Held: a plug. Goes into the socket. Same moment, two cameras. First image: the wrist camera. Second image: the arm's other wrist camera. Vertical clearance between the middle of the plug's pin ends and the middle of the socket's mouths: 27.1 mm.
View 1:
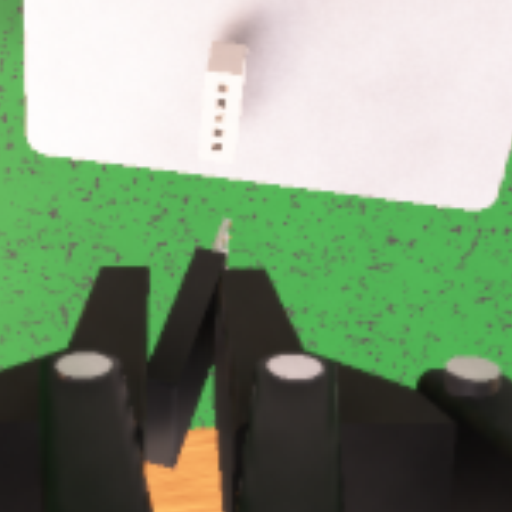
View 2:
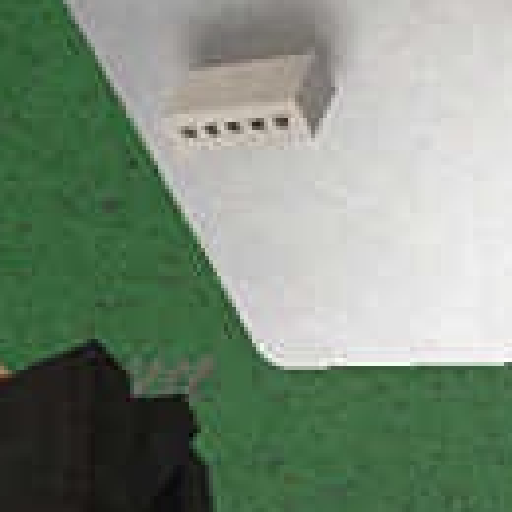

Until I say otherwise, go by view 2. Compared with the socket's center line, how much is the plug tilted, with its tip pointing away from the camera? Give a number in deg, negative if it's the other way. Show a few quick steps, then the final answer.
If it were straight, the plug would be seen about 54° from end-on
It's seen about 50° from end-on
Its rear end leans 54 - 50 = 4° closer to the camera, so its tip points farther from the camera
Answer: 4
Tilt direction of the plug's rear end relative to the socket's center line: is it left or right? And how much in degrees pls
Left, 8 degrees
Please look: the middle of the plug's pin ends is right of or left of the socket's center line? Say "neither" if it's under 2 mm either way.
Right
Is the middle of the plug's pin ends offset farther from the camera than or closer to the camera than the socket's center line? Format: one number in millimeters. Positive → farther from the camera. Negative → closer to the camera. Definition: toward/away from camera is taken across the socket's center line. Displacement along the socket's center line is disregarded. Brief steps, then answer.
View 2: tip at (161, 361), socket at (235, 128)
View 1: tip at (225, 251), socket at (219, 118)
Let g be the gap along the axis, d the offset away from view 2's camera, and s the offset to the right in view 2
s ≈ 3.5 mm
In view 2 it looks 20.4 mm out along the axis: 0.71 g + 0.71 d - 0.01 s = 20.4
In view 1 it looks 3.6 mm across the axis (right is positive): 0.78 d + 0.63 s = 3.6
Solving: g = 27.0 mm, d = 1.8 mm
Answer: 1.8
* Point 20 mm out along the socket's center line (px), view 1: (201, 215)
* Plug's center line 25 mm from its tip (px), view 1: (159, 422)
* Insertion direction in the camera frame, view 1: [0.10, -0.59, 0.80]
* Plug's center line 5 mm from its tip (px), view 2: (133, 398)
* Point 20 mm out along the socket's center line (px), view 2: (160, 273)
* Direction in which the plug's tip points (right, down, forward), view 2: [0.45, -0.65, 0.62]
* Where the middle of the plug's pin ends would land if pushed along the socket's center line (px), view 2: (261, 156)
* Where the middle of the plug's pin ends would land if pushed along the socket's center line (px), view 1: (247, 114)
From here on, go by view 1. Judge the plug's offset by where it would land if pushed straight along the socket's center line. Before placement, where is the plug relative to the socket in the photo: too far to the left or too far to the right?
It's too far to the right.
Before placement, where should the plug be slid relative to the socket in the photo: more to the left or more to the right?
It should be slid more to the left.
